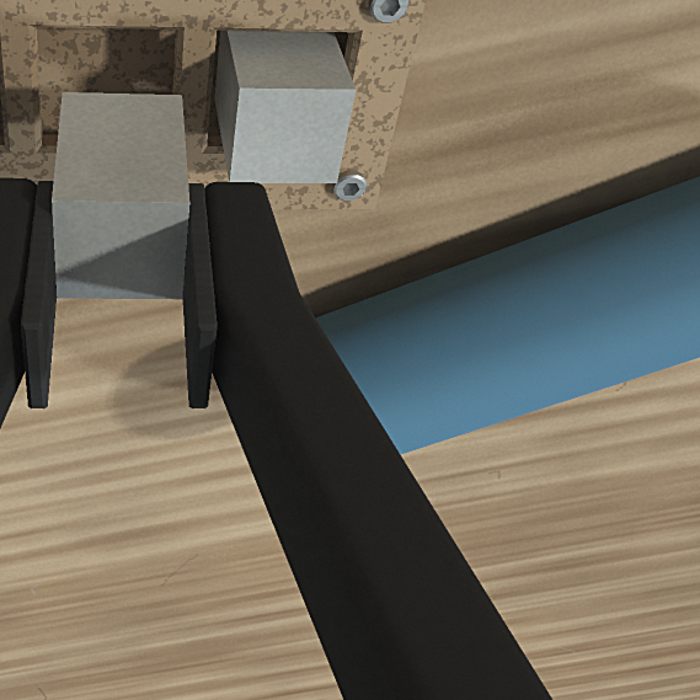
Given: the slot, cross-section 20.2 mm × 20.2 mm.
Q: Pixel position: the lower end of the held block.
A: (121, 142)

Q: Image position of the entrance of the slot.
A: (106, 92)

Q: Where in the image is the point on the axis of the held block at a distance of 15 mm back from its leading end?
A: (121, 210)

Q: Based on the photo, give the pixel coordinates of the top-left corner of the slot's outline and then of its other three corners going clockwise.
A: (34, 30), (178, 32), (171, 149), (41, 148)

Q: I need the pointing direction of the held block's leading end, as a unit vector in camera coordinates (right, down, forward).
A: [-0.04, -0.68, 0.74]

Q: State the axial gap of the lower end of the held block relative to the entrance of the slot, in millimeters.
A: 11.0

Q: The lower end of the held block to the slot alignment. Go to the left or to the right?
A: Left

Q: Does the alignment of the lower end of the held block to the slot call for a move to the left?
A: Yes

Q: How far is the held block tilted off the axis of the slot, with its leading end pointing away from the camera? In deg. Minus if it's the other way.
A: -1

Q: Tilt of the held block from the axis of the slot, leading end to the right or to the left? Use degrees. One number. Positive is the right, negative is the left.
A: 2

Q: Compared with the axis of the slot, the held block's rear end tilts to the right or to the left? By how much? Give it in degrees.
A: 2° left

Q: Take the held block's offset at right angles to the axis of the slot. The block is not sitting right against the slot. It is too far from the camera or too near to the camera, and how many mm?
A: Too far from the camera, by 1.2 mm.

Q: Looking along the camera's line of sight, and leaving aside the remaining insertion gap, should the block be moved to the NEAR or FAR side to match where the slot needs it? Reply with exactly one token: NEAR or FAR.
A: NEAR
